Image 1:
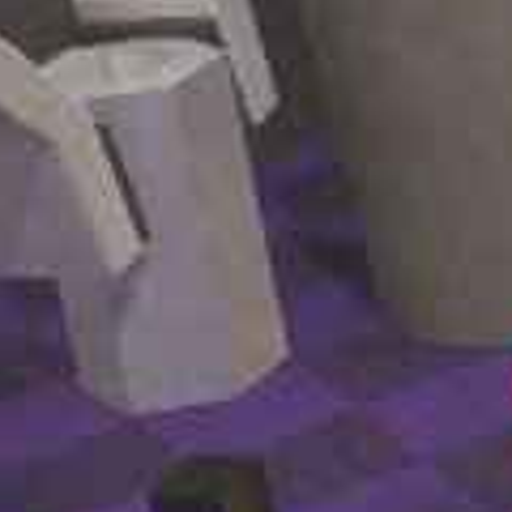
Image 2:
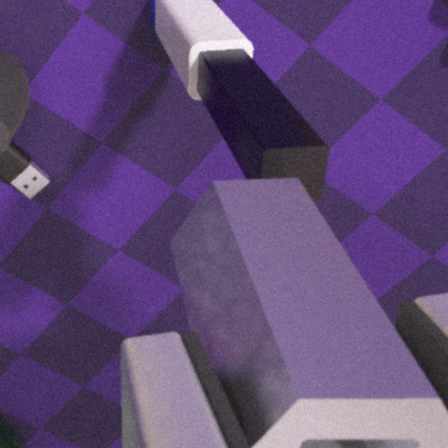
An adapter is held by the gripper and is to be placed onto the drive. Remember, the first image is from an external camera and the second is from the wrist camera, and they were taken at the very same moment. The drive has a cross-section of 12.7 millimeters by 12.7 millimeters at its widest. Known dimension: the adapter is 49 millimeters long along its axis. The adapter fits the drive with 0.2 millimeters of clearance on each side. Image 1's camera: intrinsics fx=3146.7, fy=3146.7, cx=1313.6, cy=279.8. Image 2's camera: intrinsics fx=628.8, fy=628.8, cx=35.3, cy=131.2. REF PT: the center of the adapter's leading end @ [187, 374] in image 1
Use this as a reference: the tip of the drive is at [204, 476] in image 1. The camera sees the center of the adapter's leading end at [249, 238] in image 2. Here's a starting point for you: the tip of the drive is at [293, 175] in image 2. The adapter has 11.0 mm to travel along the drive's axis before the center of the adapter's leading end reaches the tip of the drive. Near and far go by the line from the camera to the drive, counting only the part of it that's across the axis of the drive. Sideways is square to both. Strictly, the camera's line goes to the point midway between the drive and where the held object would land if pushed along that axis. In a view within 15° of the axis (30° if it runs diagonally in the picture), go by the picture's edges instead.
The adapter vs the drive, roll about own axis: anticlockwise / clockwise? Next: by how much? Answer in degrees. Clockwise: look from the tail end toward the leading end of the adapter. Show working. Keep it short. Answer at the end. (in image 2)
Across its leading end, its midline runs from [174, 240] to [326, 235]
Matched to the drive, that would run from [174, 240] to [326, 235]
So it's rolled about 0°
Final answer: 0 degrees

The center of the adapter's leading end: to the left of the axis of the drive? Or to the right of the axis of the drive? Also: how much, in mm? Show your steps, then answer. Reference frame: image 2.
Leading end at [249, 238], drive at [293, 175]
Gap along the axis ≈ 11.0 mm
Pushed straight on, it lands at [233, 205]
Its miss has a component of 66.8 px to the left
Scale that way ≈ 5.16 px/mm
Offset = 66.8 / 5.16 = 12.9 mm
Final answer: left, 12.9 mm

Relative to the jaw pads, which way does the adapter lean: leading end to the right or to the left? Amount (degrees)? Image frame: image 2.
right, 10 degrees

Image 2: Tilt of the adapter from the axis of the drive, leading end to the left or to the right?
right

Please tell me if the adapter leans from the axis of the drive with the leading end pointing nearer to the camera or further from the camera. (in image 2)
further

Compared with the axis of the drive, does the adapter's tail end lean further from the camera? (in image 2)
no

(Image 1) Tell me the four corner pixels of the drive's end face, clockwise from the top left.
[143, 497], [188, 454], [264, 455], [220, 498]

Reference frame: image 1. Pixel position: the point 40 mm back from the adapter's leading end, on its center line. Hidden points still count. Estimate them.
[131, 124]

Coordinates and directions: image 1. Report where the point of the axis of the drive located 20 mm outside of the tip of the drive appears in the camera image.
[169, 356]

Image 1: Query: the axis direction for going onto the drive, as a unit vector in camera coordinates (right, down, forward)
[0.10, 0.90, 0.43]

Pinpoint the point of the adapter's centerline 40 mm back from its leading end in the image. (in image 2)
[325, 415]

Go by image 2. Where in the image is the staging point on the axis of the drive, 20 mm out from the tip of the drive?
[335, 236]

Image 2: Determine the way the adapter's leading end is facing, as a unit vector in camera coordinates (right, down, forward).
[0.06, -0.43, 0.90]

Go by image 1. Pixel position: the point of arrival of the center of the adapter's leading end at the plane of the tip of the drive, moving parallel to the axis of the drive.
[205, 438]
